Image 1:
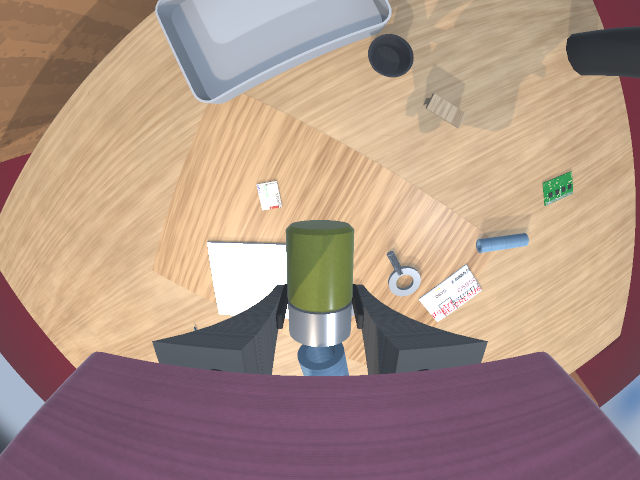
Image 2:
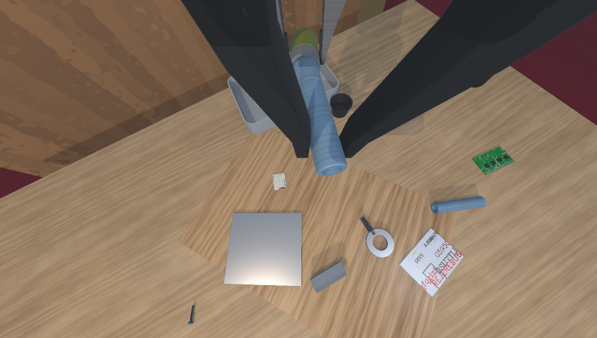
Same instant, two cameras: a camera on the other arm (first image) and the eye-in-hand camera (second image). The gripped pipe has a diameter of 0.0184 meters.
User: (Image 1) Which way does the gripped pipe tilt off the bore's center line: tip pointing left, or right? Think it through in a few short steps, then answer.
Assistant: Tip at (320, 351)
10 mm back along its center line: (324, 367)
If it were straight, that would be at (320, 371)
The difference has a component of 4.3 px right
At about 2.48 px/mm, that's 4.3 / 2.48 = 1.7 mm
Its rear end leans asin(1.7 / 10) = 10° that way, so its tip points left
So: left
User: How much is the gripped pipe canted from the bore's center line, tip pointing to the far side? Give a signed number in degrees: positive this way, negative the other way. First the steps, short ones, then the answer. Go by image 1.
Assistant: Tip at (320, 351)
10 mm back along its center line: (324, 367)
If it were straight, that would be at (320, 371)
The difference has a component of 3.2 px to the far side
At about 1.45 px/mm, that's 3.2 / 1.45 = 2.2 mm
Its rear end leans asin(2.2 / 10) = 13° that way, so its tip points to the near side
So: -13
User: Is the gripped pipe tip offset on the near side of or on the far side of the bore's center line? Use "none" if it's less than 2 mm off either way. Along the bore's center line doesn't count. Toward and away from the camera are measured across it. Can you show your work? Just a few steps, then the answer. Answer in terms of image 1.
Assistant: Image 1: tip at (320, 351), bore at (320, 330)
Image 2: tip at (304, 69), bore at (304, 69)
Let g be the gap along the axis, d the offset away from image 1's camera, and s the offset to the right in image 1
s ≈ 0.2 mm
In image 1 it looks 8.4 mm out along the axis: 0.87 g - 0.49 d = 8.4
In image 2 it looks -0.2 mm out along the axis: 0.5 g + 0.87 d - 0.01 s = -0.2
Solving: g = 7.2 mm, d = -4.4 mm
So: near side
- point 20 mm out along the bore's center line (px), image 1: (320, 371)
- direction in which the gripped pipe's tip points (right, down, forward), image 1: [-0.17, -0.89, -0.42]
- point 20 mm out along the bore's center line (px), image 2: (305, 85)
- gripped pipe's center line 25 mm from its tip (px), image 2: (312, 96)
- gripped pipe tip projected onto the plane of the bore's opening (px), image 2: (304, 63)
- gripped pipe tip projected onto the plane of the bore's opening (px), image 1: (320, 336)
